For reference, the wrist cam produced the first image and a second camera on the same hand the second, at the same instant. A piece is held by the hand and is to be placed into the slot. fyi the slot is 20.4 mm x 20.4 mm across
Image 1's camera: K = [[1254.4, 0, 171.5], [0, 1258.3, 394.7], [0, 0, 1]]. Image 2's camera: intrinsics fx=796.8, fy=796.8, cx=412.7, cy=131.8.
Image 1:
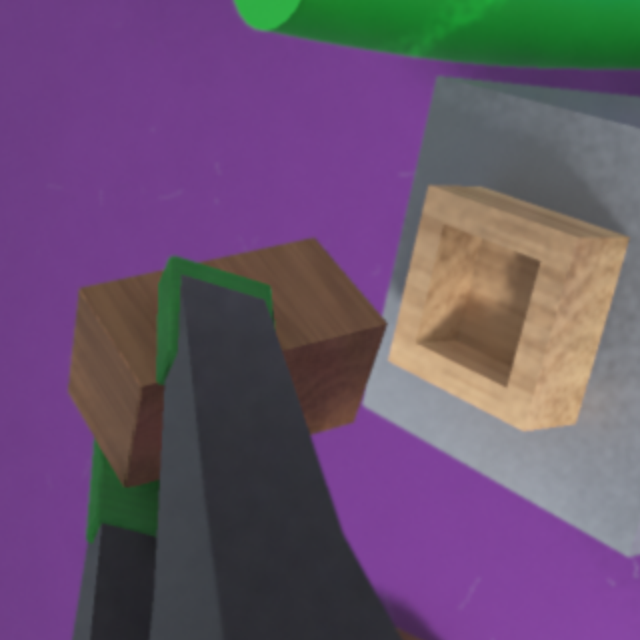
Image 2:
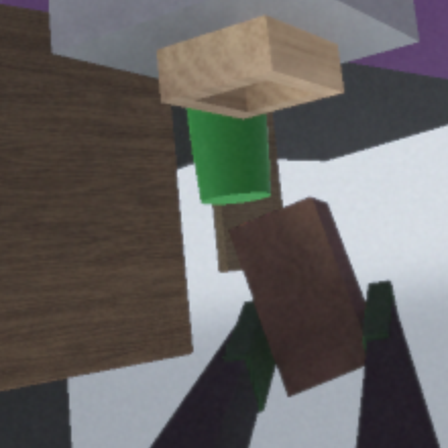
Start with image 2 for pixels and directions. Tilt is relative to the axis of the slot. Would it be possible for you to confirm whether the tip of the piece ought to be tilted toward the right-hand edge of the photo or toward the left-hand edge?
It ought to be tilted toward the right-hand edge.
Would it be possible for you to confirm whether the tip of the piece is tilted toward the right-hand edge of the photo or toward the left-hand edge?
It is tilted toward the left-hand edge.
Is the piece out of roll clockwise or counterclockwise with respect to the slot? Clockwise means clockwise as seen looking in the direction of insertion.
clockwise
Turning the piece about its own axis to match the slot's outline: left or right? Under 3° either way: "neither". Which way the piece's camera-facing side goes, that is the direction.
left
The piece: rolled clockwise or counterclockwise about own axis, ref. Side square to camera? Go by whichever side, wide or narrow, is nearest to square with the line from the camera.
counterclockwise
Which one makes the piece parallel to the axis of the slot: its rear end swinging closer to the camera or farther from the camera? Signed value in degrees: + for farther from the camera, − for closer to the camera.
2
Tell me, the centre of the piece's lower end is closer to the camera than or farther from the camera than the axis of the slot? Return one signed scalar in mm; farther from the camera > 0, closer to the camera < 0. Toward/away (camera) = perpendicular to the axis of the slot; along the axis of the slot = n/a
-1.7
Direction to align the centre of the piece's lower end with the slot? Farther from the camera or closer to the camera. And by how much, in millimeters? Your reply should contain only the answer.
1.7 mm farther
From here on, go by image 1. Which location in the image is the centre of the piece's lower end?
[335, 330]
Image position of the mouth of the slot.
[474, 304]
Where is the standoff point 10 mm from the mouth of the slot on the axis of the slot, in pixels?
[430, 306]
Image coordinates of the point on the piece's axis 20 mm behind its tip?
[216, 360]
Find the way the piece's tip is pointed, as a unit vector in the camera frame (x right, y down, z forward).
[0.89, -0.23, 0.40]
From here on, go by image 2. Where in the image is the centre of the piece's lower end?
[280, 214]
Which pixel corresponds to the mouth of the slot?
[256, 97]
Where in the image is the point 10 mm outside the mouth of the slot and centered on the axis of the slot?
[260, 138]
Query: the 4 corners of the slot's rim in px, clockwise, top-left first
[193, 100], [266, 80], [315, 93], [247, 112]
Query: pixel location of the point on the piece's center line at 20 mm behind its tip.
[310, 297]
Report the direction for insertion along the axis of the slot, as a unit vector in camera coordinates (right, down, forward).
[-0.14, -0.97, 0.18]
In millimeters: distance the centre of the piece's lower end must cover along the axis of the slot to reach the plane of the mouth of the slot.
28.6 mm
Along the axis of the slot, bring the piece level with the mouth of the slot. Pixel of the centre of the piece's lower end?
[266, 94]
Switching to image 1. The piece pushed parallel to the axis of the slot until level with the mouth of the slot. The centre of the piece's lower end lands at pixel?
[470, 322]
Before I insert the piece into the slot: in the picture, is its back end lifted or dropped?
Dropped
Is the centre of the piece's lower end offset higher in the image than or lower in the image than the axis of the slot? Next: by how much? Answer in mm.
2.8 mm lower
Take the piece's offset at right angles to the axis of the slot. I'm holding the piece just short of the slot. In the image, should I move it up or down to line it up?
up
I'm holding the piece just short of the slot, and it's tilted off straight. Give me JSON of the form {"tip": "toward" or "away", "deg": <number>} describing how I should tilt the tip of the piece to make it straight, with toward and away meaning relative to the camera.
{"tip": "away", "deg": 10}
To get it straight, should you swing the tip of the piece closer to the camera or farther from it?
farther
